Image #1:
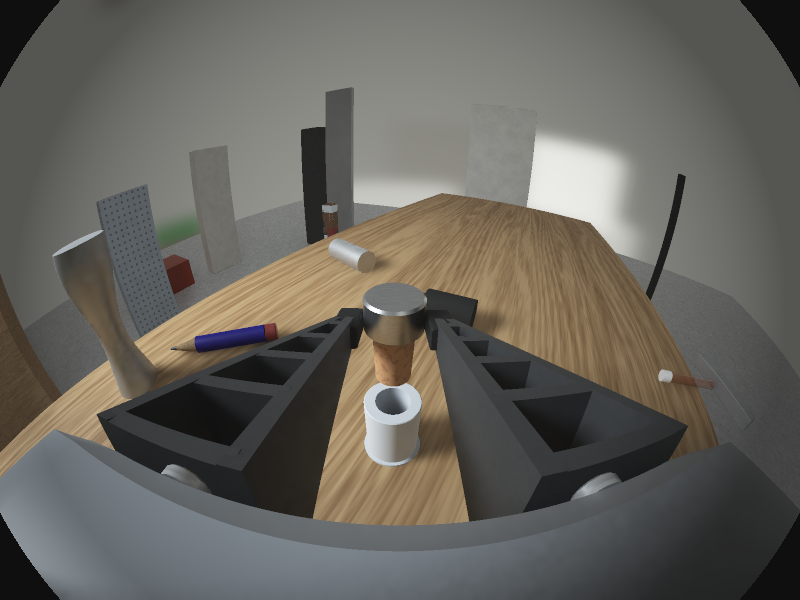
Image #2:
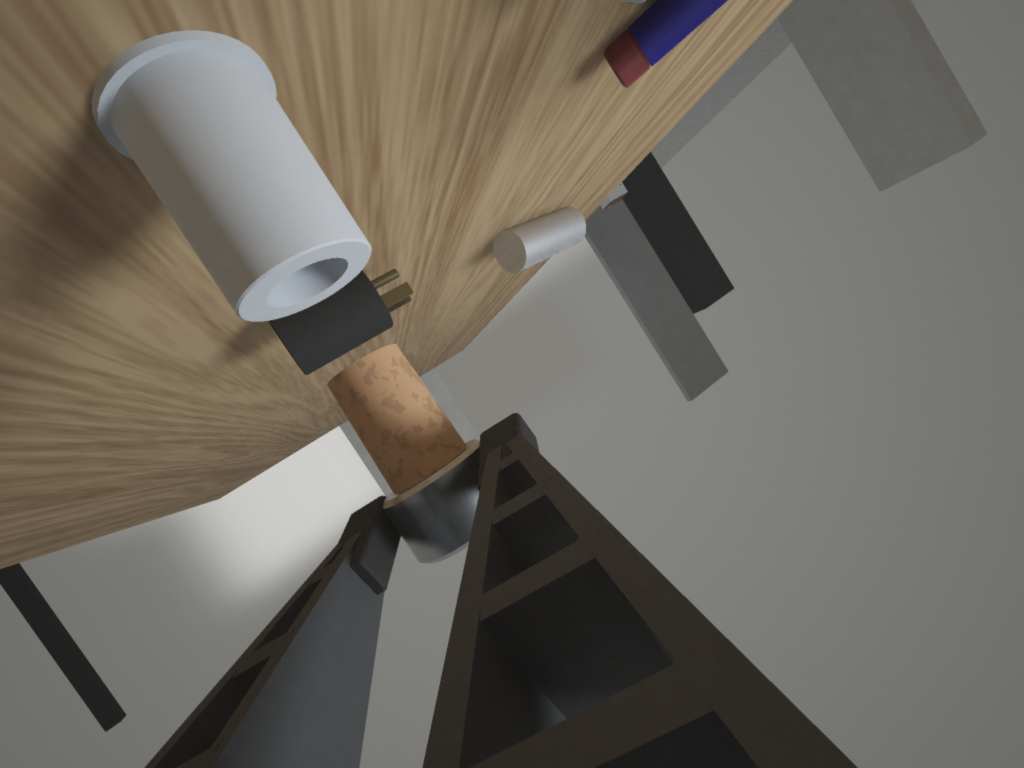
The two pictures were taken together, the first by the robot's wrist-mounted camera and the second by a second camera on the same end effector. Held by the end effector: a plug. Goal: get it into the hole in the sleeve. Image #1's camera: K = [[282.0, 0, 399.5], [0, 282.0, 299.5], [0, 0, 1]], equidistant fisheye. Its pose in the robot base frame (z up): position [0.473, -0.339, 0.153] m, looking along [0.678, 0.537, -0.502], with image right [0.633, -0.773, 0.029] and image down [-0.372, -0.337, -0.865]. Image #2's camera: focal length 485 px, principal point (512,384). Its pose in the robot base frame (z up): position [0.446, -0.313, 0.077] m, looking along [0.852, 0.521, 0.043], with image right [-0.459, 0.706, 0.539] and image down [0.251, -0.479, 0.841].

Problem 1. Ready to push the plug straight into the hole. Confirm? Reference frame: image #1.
Yes. It's lined up and straight, so push it straight in.
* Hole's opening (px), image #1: (392,400)
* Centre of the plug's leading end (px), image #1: (393,373)
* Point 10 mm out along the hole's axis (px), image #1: (393,387)
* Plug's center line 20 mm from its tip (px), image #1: (393,339)
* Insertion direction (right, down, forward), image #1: [-0.03, 0.86, 0.50]
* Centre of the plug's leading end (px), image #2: (362,364)
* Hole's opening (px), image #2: (308,283)
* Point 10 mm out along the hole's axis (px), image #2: (336,325)
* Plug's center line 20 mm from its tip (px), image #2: (416,446)
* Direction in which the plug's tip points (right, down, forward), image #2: [-0.54, -0.84, -0.04]
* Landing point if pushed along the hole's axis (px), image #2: (308,282)
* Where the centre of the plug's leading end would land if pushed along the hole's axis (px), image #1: (392,401)
